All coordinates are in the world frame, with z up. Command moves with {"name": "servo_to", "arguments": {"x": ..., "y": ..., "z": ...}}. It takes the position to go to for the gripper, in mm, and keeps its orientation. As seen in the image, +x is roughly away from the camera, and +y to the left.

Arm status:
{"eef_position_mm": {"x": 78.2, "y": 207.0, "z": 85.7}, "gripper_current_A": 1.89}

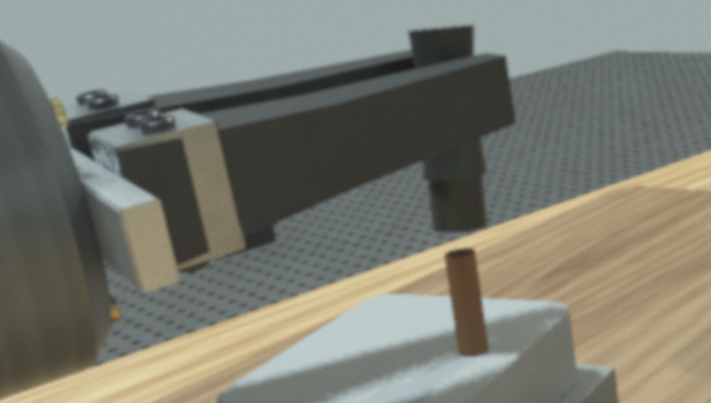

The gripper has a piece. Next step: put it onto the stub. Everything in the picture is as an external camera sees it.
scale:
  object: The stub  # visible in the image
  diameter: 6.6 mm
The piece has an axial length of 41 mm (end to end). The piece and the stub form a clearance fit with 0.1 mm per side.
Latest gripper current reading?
1.89 A
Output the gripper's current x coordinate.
78.2
